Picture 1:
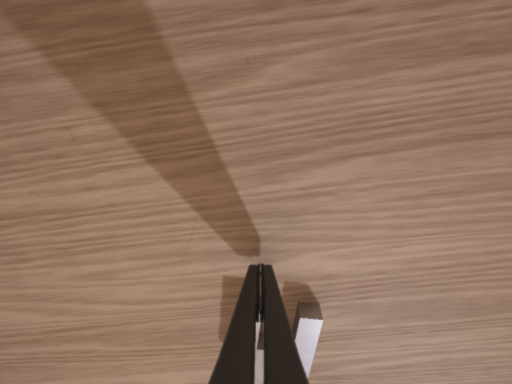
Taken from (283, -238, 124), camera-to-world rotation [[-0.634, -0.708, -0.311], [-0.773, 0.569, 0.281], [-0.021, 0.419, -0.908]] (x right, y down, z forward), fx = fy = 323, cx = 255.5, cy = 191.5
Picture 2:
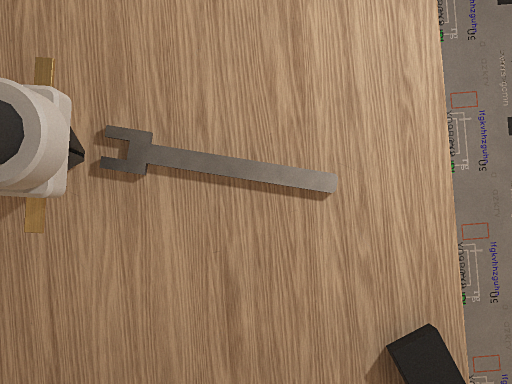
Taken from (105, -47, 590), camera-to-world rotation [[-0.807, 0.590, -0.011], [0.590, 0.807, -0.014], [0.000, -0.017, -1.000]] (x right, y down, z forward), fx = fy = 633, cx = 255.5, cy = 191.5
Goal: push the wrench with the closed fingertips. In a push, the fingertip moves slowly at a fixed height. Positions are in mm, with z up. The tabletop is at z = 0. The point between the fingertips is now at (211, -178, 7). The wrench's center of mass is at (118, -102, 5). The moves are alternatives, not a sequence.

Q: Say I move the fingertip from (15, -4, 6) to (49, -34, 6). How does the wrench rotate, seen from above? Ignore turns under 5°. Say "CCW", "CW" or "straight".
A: straight

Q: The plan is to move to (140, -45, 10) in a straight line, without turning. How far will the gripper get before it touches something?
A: About 16 mm

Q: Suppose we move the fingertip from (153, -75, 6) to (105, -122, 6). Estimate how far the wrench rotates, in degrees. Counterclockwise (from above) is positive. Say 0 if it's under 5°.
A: -14

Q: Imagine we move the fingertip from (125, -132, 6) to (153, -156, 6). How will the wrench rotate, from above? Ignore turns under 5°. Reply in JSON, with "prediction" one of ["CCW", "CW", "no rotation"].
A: {"prediction": "no rotation"}

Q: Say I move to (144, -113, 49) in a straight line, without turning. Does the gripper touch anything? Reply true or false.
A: false

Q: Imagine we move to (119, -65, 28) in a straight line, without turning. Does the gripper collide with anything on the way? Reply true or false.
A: true

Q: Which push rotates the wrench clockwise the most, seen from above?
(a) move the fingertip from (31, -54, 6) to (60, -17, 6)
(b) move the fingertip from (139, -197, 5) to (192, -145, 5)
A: (a)

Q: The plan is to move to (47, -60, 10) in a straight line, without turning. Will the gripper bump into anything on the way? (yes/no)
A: yes
